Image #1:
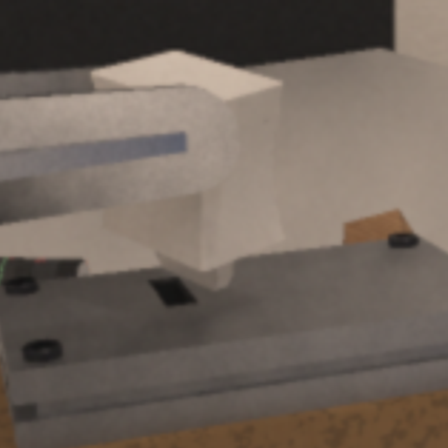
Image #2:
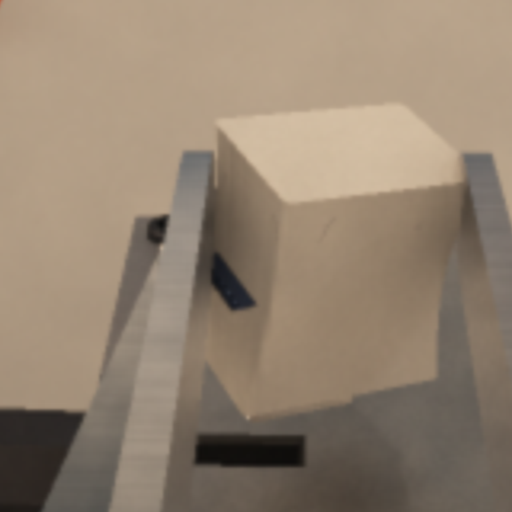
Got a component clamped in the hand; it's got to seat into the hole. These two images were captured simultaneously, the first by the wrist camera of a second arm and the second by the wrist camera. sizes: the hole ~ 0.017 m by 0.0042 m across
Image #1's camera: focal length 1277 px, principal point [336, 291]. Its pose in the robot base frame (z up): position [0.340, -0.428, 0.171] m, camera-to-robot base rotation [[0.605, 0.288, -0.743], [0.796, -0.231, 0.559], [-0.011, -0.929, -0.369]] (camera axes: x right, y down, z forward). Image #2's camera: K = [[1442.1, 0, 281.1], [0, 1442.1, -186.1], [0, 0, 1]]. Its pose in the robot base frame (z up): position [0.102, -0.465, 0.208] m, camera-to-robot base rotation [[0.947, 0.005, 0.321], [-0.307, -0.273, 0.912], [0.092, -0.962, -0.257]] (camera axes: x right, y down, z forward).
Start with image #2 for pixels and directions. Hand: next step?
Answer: Tilt the component's back end 10 degrees left, pivoting on its tip. Roll it 29 degrees clockwise, as seen from its back end. Move the component 8.3 mm left and 2.2 mm toward the camera. Then guide it straight in.
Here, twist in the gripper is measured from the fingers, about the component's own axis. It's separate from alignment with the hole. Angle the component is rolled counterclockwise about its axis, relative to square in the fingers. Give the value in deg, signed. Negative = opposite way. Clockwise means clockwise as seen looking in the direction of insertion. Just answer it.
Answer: 29
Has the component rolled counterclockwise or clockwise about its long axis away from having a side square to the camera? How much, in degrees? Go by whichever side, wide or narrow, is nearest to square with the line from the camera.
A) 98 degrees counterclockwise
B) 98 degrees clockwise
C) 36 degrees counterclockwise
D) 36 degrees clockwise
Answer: C
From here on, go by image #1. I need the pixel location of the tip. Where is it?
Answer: [193, 276]
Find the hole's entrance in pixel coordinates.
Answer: [172, 291]
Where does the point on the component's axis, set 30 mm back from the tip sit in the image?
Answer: [187, 108]
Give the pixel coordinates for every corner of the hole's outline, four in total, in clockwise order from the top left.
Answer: [152, 280], [175, 277], [193, 302], [169, 305]
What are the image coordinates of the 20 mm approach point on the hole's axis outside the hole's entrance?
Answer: [163, 181]
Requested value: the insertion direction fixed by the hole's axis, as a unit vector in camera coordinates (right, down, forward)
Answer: [0.04, 0.96, 0.28]
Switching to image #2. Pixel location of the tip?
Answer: [296, 405]
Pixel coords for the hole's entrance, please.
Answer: [228, 450]
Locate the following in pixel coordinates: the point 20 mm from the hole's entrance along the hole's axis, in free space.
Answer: [226, 305]
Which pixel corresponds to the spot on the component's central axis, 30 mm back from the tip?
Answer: [340, 188]
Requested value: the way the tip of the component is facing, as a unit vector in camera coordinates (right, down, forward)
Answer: [-0.17, 0.95, 0.26]
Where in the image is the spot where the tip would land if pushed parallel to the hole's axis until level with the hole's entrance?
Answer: [296, 436]
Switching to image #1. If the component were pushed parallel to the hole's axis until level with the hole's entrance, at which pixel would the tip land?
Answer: [195, 301]
